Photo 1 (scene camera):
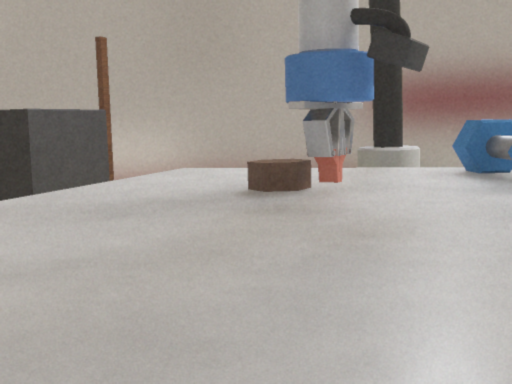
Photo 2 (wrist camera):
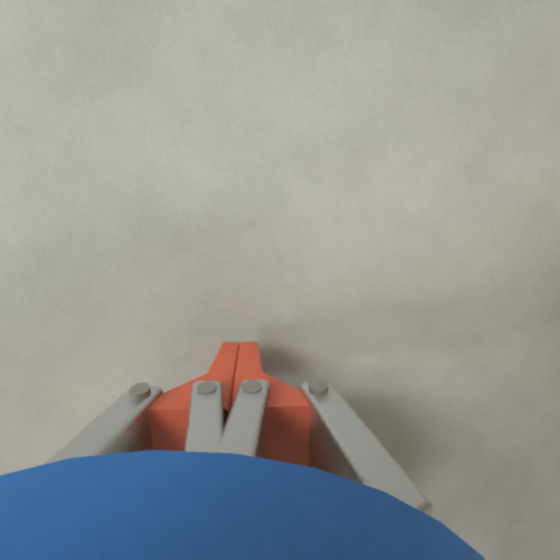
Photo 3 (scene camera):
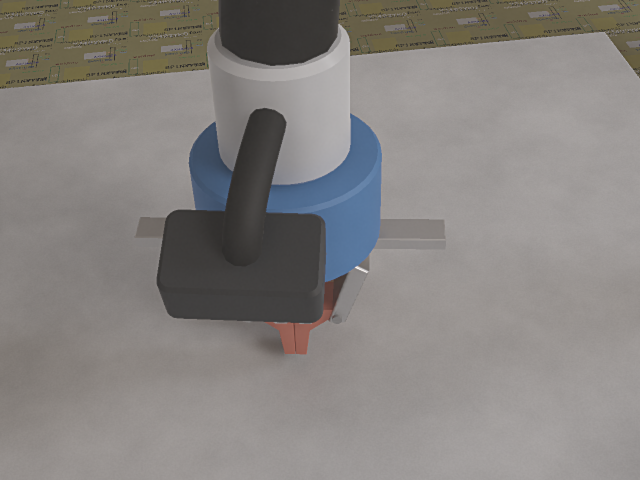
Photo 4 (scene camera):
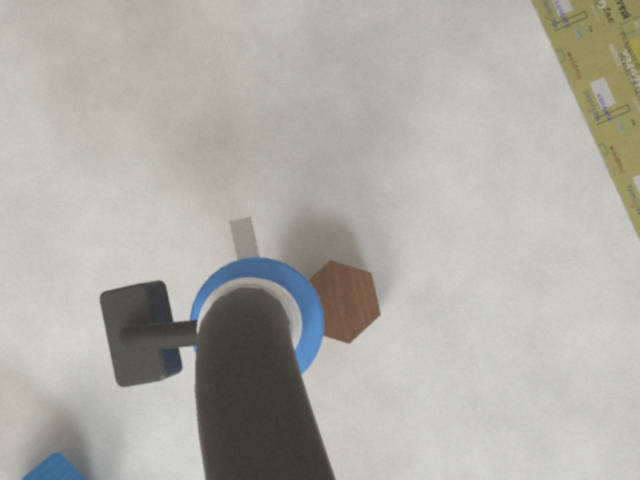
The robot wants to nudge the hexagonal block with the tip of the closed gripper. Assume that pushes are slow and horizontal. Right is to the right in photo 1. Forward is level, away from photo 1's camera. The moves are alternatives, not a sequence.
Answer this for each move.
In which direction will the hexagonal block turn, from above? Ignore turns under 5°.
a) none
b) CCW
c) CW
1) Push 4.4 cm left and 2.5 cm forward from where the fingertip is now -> a
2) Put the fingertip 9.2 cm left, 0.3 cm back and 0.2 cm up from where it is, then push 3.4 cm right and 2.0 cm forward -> a
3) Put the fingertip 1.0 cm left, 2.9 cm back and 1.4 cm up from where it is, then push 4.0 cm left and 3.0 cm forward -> c
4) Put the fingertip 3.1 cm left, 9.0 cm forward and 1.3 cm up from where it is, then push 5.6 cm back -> c
